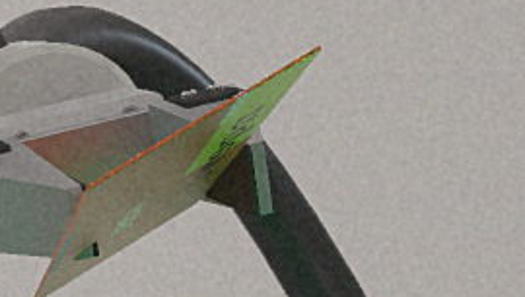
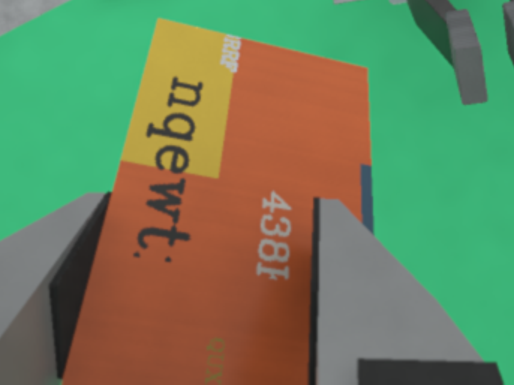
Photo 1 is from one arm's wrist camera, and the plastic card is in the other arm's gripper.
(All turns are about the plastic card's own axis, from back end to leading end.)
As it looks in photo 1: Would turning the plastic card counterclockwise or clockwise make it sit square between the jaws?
clockwise

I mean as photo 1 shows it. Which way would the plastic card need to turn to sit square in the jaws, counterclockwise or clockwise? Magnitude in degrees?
clockwise, 18 degrees

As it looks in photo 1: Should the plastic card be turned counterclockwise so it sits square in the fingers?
no
